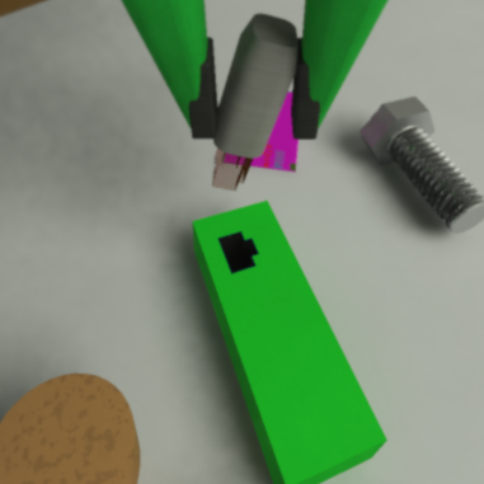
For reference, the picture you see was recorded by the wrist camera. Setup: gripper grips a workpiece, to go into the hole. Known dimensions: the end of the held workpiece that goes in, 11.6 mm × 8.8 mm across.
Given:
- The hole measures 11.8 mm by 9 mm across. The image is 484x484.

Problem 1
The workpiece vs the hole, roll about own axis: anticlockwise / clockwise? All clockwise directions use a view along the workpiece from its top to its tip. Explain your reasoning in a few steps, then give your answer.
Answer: Across its tip, its midline runs from (209, 171) to (239, 177)
Matched to the hole, that would run from (209, 175) to (238, 173)
So it's rolled about 21° clockwise
So: clockwise
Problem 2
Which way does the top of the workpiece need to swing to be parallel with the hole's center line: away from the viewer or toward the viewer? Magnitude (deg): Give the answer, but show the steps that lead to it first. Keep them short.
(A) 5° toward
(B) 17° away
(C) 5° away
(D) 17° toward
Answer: If it were straight, the workpiece would be seen about 41° from end-on
It's seen about 46° from end-on
Its top leans 46 - 41 = 5° away from the viewer, so its tip points toward the viewer
So: A
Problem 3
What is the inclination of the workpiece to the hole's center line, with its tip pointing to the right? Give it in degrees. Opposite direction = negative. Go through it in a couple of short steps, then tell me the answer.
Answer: Tip at (224, 174)
30 mm back along its center line: (254, 90)
If it were straight, that would be at (225, 92)
The difference has a component of 28.6 px to the right
At about 4.14 px/mm, that's 28.6 / 4.14 = 6.9 mm
Its top leans asin(6.9 / 30) = 13° that way, so its tip points to the left
So: -13
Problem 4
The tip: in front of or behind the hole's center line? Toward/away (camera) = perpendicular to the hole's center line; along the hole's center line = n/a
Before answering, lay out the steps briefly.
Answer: Tip at (224, 174), hole at (236, 251)
Gap along the axis ≈ 18.9 mm
Pushed straight in, it lands at (223, 214)
Its miss has a component of 37.0 px away from the viewer
Scale that way ≈ 2.82 px/mm
Offset = 37.0 / 2.82 = 13.1 mm
So: behind
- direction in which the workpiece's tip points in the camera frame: [-0.29, 0.74, 0.61]
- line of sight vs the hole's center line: 32°
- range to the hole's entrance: 14.6 cm
